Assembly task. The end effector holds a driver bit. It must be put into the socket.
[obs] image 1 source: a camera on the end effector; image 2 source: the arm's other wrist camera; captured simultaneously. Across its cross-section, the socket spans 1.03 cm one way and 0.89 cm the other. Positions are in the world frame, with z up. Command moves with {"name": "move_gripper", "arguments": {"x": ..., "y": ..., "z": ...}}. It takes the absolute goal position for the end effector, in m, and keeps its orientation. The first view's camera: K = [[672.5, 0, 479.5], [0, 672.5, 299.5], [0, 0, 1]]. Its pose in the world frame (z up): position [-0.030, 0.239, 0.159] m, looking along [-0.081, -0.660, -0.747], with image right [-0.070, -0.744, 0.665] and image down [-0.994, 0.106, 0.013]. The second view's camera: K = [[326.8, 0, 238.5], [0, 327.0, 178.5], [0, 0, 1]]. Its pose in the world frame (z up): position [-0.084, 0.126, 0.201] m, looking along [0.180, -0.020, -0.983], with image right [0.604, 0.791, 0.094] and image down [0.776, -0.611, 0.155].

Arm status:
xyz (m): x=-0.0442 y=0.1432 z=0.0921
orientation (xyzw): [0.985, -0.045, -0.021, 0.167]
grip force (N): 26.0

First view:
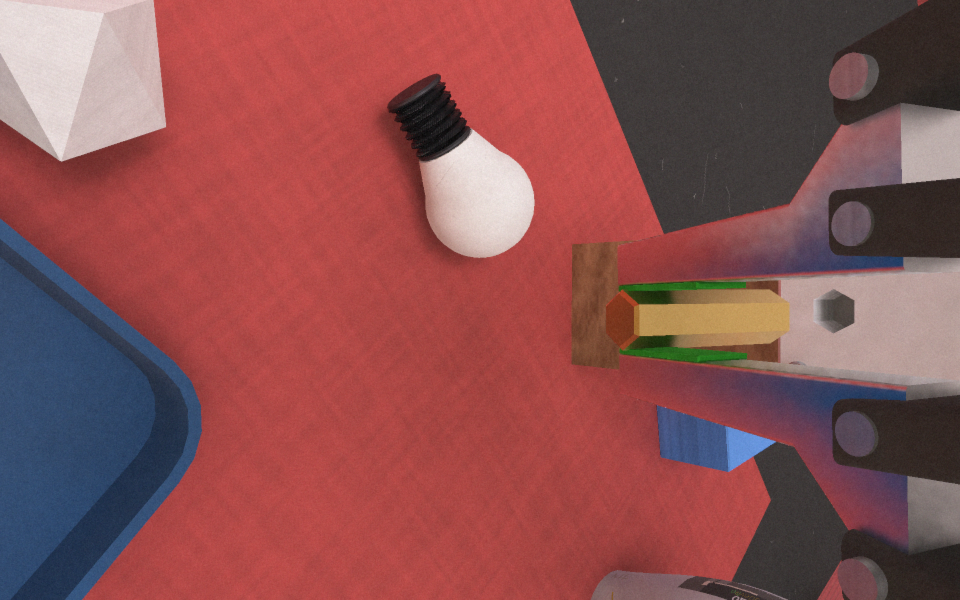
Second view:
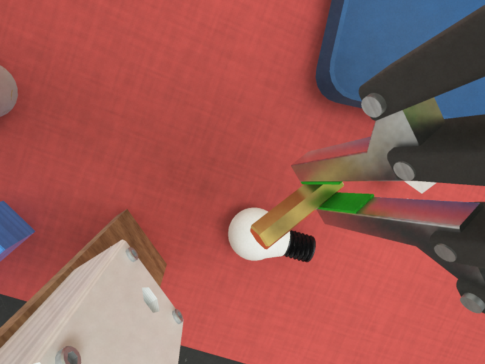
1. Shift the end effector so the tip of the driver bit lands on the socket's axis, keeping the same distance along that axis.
{"name": "move_gripper", "arguments": {"x": -0.0442, "y": 0.1432, "z": 0.0873}}
